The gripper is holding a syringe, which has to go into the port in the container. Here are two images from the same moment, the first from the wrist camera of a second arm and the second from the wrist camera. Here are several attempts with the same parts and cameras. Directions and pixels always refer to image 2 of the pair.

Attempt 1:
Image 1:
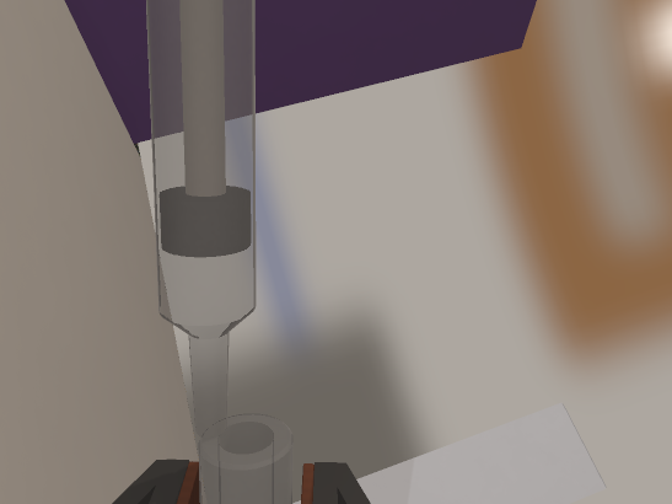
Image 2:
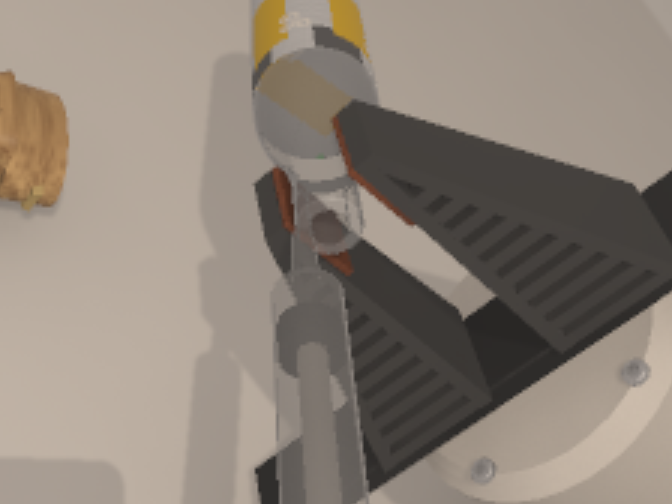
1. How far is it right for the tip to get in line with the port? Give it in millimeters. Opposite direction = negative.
4
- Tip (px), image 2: (302, 238)

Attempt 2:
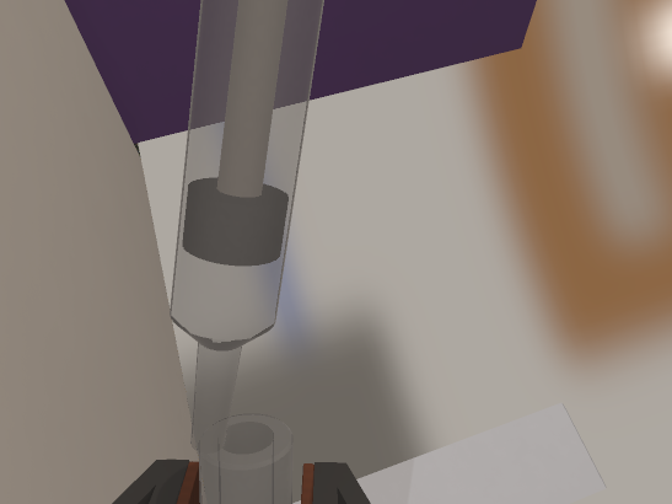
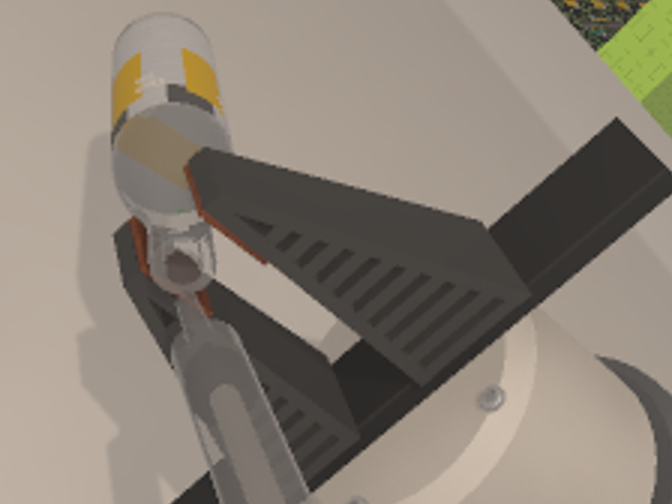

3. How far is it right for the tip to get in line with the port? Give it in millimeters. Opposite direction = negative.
0
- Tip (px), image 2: (187, 302)

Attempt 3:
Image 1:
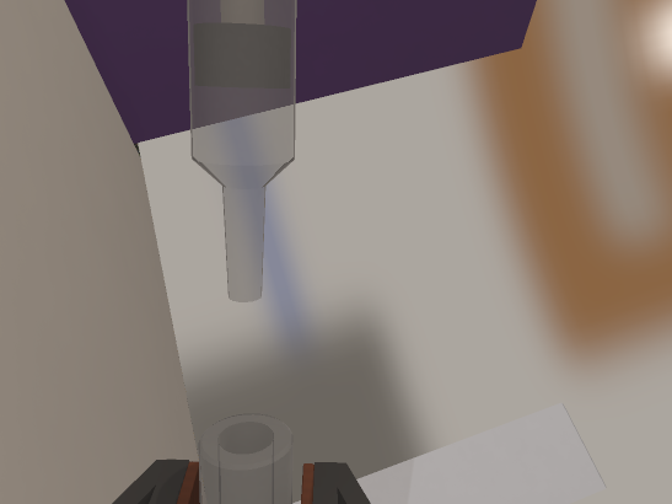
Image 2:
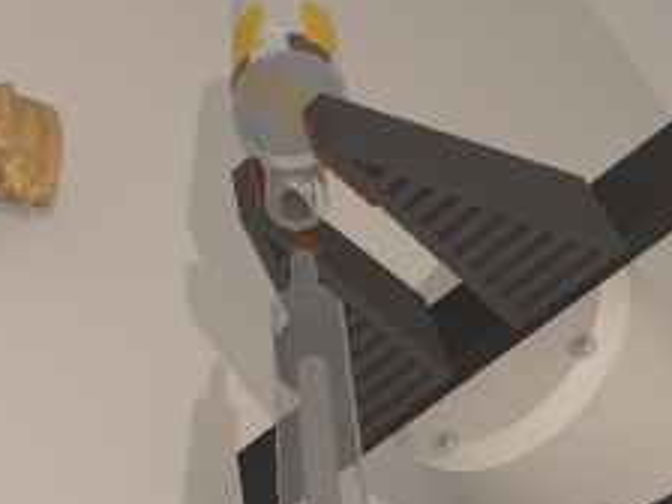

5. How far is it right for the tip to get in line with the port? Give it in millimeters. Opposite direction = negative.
0
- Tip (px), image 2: (302, 258)

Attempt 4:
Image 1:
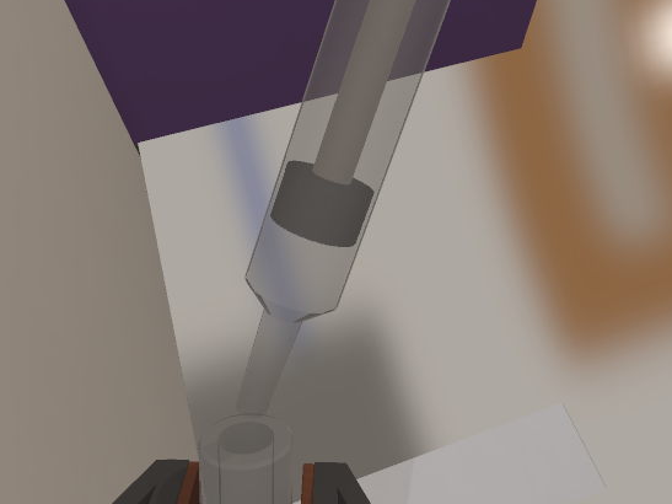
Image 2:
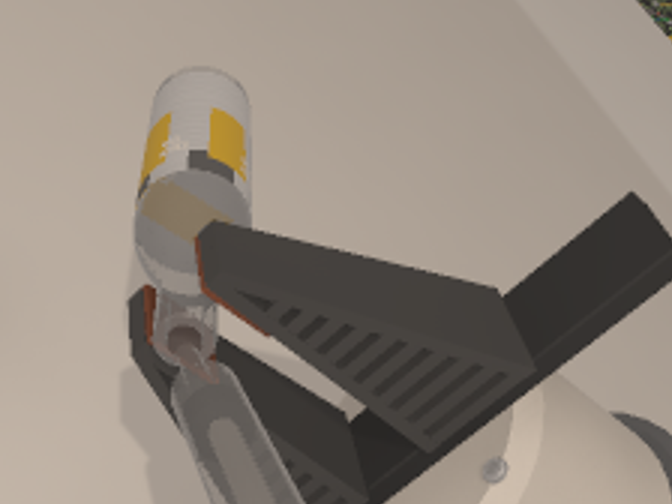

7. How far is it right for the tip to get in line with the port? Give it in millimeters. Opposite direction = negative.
-1
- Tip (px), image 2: (186, 353)

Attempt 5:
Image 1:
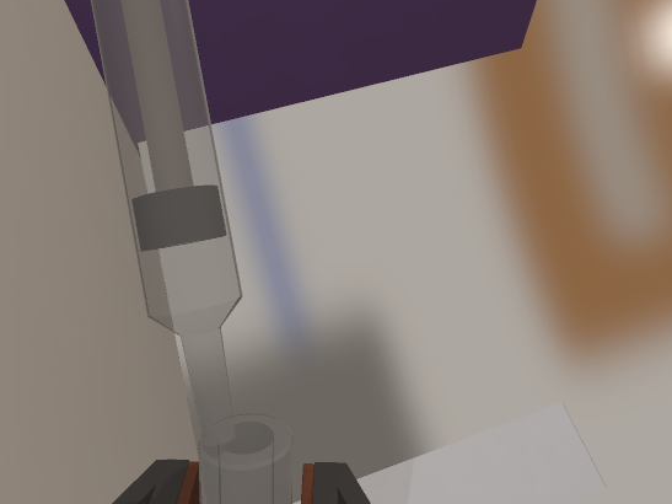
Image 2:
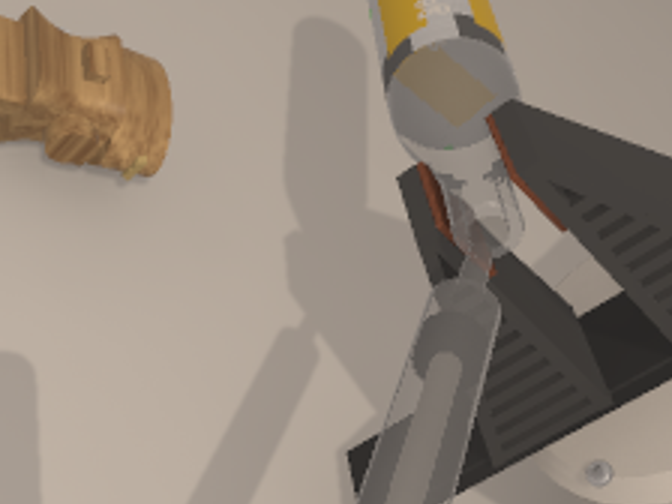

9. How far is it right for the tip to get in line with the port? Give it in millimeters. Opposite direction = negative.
2
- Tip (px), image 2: (481, 250)
